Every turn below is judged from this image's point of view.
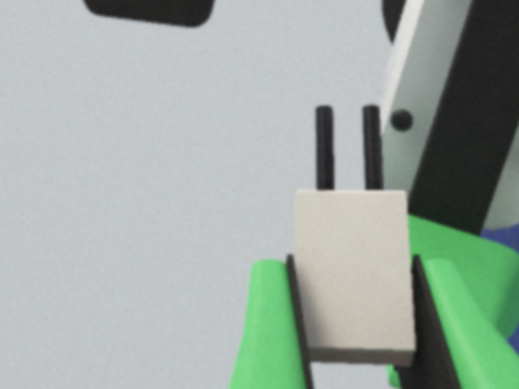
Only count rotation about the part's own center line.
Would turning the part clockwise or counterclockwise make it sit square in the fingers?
Clockwise
